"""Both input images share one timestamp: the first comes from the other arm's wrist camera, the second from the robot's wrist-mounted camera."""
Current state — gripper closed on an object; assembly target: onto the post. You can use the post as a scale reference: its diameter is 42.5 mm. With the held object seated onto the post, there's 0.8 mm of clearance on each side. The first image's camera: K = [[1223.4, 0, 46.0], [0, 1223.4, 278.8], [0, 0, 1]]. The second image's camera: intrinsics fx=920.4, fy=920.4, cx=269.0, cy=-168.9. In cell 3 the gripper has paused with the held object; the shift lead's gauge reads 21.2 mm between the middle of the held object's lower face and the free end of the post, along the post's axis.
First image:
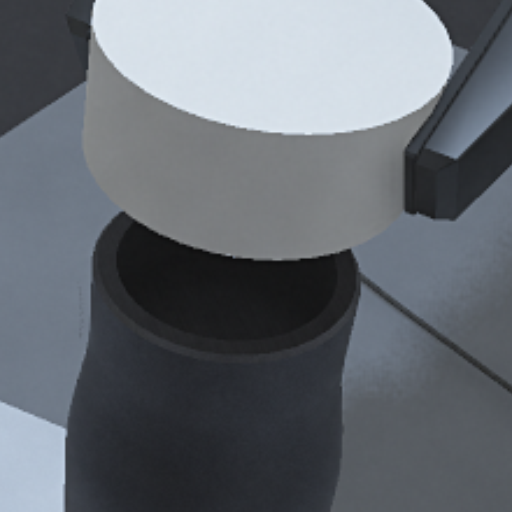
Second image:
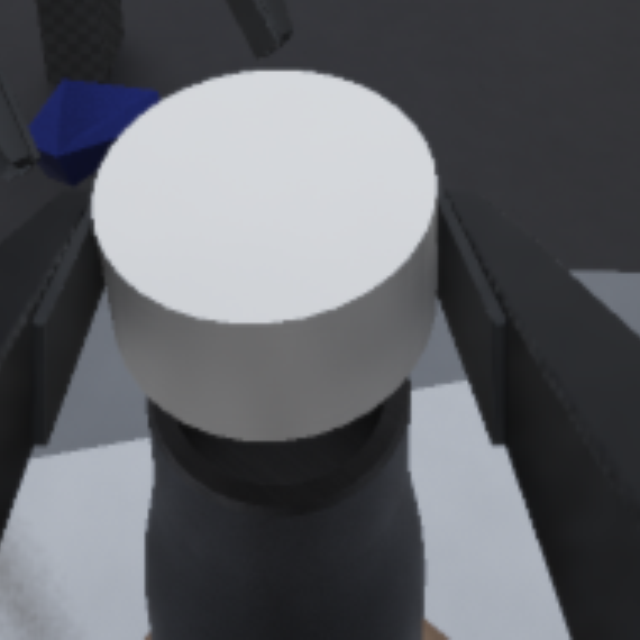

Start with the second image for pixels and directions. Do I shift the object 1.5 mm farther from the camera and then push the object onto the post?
Not yet. Swing the object's rear end 2.5 degrees right, pivoting on its bottom. Then make that move, and slide it straight on.
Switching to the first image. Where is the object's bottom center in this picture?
(246, 150)
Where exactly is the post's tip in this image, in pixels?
(226, 263)
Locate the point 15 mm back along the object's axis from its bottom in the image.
(263, 64)
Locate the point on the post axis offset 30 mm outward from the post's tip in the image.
(247, 104)
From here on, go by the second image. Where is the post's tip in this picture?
(278, 374)
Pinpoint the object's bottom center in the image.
(274, 284)
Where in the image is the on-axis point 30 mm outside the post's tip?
(273, 230)
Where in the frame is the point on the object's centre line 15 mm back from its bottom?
(266, 207)
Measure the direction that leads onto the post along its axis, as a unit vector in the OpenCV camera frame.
[0.03, 0.93, 0.37]
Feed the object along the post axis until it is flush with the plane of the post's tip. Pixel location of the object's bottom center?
(277, 383)
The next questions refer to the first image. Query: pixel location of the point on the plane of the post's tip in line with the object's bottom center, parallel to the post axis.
(231, 258)
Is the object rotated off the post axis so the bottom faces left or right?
Left
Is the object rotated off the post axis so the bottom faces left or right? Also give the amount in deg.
2.5 degrees left
